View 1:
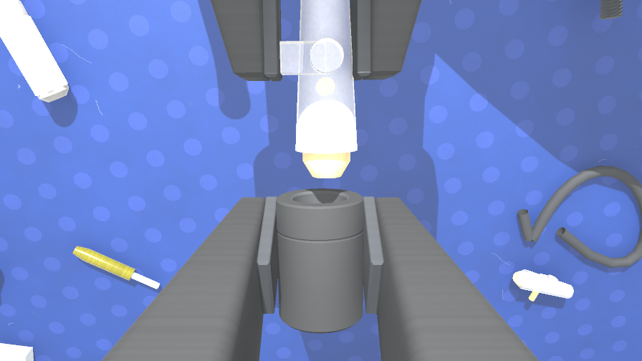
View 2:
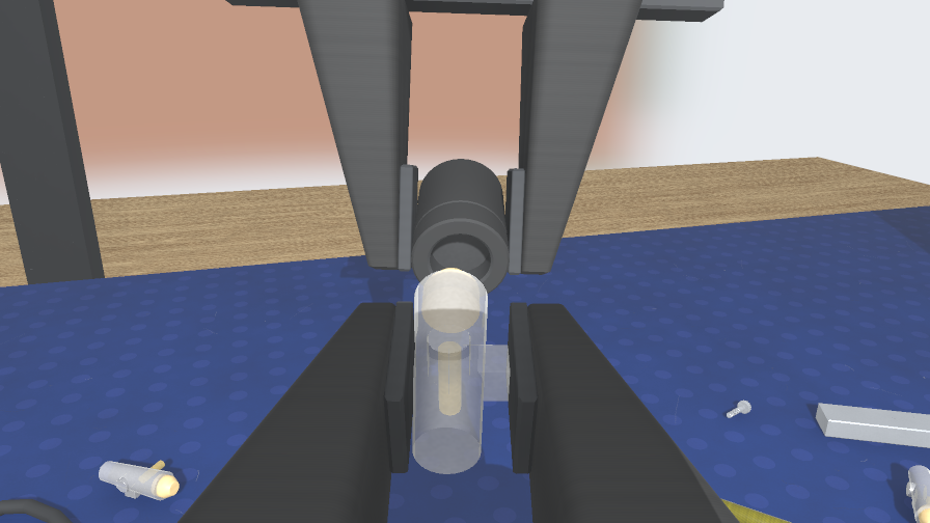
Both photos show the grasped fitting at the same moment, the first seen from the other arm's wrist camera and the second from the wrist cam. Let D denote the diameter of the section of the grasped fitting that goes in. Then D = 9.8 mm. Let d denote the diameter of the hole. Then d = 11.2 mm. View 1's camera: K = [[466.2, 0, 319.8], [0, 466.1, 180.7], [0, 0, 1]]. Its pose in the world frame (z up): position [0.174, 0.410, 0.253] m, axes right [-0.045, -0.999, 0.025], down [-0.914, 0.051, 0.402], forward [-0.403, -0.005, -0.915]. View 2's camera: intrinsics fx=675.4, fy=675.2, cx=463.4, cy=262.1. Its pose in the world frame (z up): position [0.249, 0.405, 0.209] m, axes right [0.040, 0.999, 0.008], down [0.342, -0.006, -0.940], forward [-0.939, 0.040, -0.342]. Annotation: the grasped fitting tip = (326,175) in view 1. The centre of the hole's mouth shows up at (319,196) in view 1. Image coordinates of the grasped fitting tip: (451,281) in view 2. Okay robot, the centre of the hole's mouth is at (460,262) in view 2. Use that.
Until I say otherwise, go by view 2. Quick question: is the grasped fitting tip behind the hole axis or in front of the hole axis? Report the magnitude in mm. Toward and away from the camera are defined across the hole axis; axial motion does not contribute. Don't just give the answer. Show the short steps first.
View 2: tip at (451,281), hole at (460,262)
View 1: tip at (326,175), hole at (319,196)
Let g be the gap along the axis, d the offset away from view 2's camera, and s the offset to the right in view 2
s ≈ -1.5 mm
In view 2 it looks 3.5 mm out along the axis: 0.55 g + 0.84 d + 0.01 s = 3.5
In view 1 it looks 4.3 mm out along the axis: 0.98 g + 0.21 d = 4.3
Solving: g = 4.1 mm, d = 1.5 mm
So: 1.5 mm behind
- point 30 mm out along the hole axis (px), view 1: (317,45)
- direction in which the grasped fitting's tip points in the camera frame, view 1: [0.01, 0.98, 0.18]
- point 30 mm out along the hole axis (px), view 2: (459,375)
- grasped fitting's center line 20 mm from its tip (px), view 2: (449,356)
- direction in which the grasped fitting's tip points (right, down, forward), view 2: [0.00, -0.55, 0.84]
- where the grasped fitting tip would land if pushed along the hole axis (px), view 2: (451,269)
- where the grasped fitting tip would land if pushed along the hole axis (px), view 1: (326,195)
